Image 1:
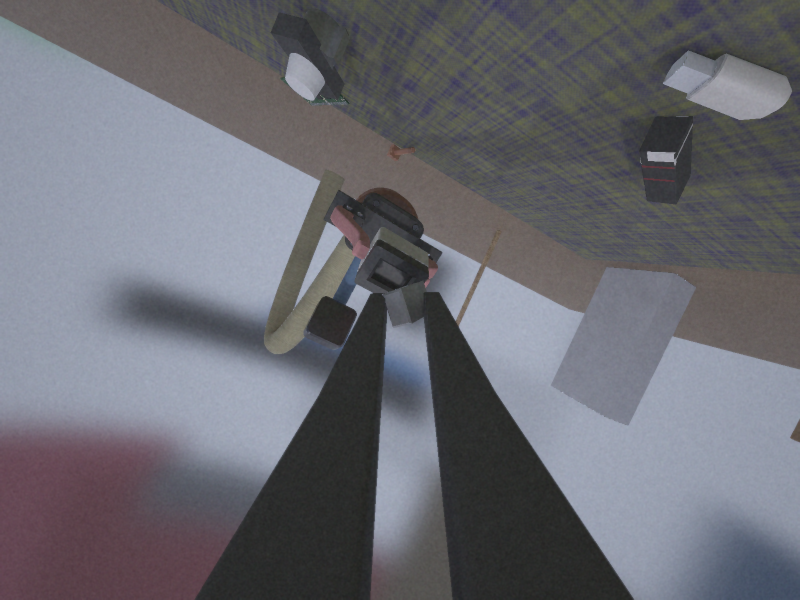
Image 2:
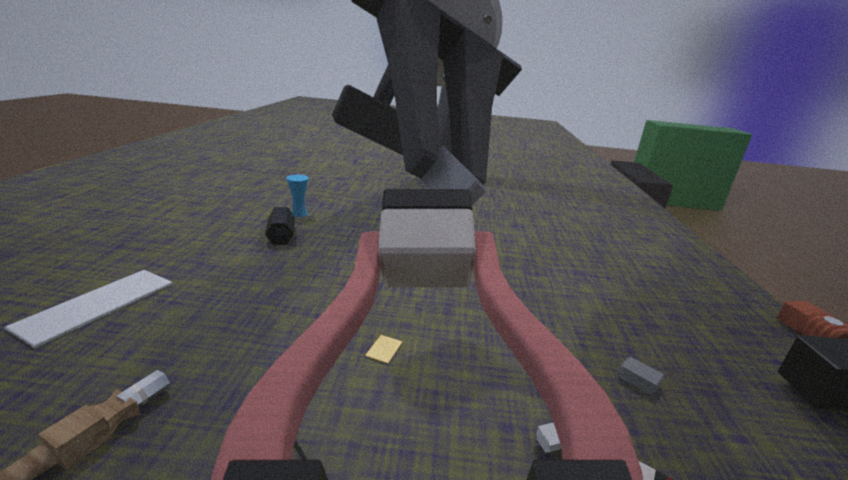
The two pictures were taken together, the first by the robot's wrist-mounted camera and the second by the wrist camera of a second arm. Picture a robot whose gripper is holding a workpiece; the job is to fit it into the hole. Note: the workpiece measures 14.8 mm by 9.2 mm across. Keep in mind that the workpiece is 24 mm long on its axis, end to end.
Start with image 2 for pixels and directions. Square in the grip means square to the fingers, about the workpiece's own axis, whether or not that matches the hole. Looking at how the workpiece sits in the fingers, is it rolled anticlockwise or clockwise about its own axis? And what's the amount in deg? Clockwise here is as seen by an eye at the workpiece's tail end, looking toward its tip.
anticlockwise, 18.5°
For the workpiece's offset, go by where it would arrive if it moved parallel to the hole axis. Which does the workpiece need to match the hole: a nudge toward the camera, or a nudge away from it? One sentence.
It needs a nudge toward the camera.
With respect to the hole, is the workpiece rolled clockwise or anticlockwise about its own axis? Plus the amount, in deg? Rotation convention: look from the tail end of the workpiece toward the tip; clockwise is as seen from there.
clockwise, 32.9°
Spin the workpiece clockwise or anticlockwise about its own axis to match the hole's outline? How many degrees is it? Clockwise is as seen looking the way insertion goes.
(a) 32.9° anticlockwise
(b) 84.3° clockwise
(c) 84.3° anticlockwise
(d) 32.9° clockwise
a
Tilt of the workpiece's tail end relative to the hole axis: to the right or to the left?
left
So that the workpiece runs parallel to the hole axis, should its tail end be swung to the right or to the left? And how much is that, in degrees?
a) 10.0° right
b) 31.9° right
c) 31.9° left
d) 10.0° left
b
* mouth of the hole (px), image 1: (391, 279)
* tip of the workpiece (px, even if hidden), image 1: (420, 298)
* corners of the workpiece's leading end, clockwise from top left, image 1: (409, 286), (422, 282), (431, 309), (417, 313)
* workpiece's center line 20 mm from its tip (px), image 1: (400, 307)
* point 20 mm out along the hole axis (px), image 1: (387, 302)
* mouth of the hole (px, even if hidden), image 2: (427, 211)
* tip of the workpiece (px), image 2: (468, 200)
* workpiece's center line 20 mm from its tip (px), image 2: (438, 169)
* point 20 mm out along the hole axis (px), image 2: (427, 169)
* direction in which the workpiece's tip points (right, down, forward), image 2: [0.52, 0.65, -0.55]
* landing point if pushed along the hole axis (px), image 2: (469, 215)
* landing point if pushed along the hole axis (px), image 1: (420, 290)
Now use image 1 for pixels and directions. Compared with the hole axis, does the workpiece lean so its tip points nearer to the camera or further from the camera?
further
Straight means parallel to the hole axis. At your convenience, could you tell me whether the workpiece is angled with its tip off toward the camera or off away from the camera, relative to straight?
Away
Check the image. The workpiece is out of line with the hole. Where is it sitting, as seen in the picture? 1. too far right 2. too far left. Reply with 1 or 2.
1
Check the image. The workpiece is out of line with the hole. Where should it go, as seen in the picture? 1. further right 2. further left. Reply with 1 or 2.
2
